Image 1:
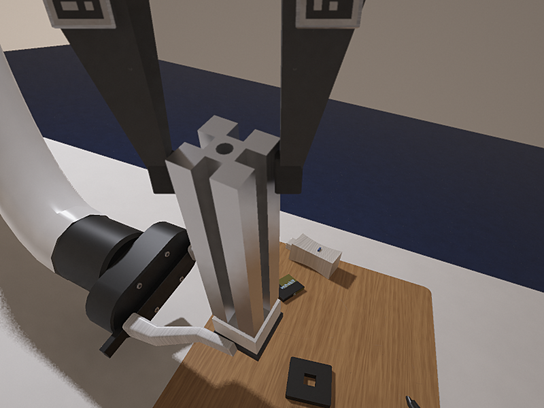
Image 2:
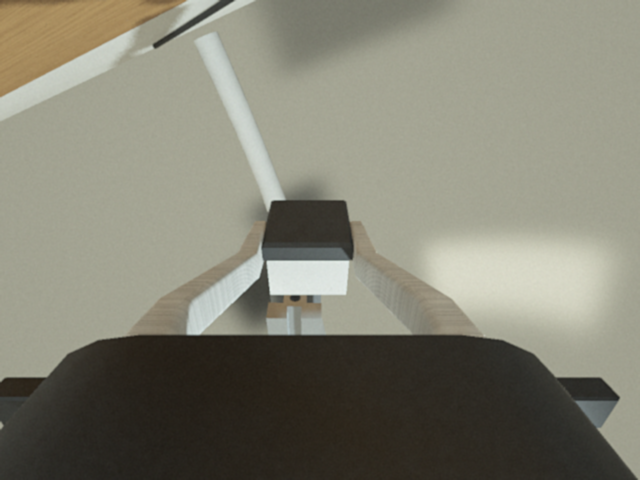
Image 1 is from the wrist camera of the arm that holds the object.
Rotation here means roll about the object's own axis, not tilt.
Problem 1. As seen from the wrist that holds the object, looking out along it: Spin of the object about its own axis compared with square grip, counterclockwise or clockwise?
clockwise
